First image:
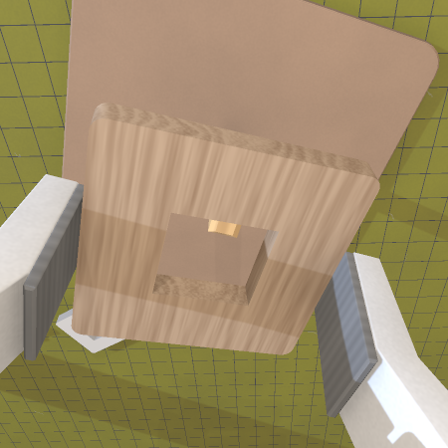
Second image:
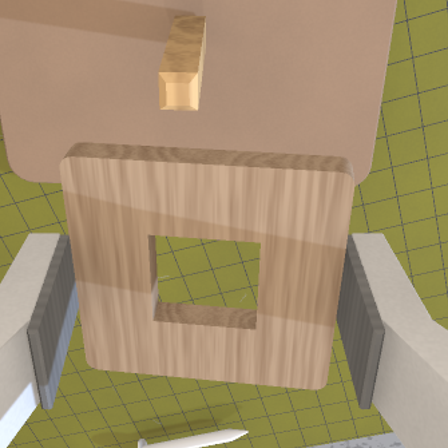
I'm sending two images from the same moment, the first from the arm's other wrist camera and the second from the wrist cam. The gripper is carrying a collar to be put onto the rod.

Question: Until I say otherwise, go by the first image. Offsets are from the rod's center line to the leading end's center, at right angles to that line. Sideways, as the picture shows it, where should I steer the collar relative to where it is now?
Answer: Further right

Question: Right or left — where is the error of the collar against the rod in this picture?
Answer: Left

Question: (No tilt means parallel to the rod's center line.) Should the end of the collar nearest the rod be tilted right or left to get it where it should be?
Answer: right

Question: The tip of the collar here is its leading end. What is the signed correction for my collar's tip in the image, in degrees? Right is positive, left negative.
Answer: 5°

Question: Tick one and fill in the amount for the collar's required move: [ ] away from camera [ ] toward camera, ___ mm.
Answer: Away from camera, 22.3 mm
